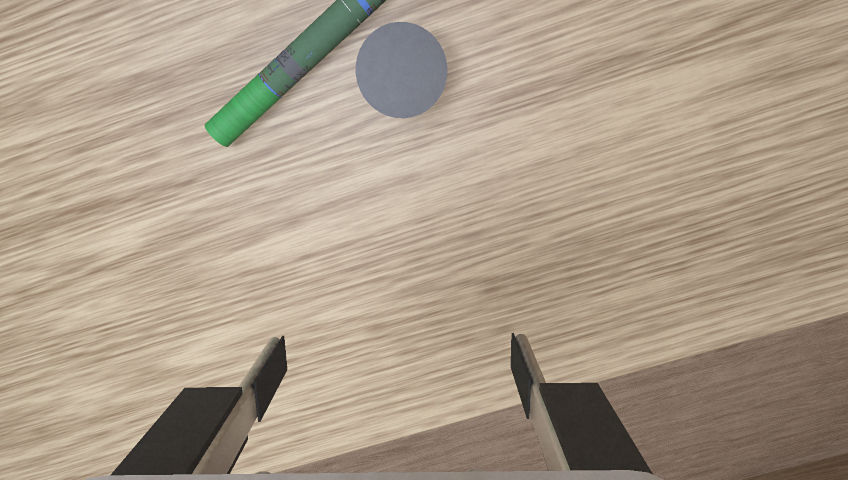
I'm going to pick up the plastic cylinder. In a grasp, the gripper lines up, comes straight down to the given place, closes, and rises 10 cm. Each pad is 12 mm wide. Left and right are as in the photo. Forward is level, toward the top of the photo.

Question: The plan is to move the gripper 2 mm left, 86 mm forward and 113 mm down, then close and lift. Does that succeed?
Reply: No.

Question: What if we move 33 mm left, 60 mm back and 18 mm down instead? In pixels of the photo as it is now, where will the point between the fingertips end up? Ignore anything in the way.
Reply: (313, 476)

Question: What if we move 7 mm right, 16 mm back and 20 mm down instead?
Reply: (421, 366)
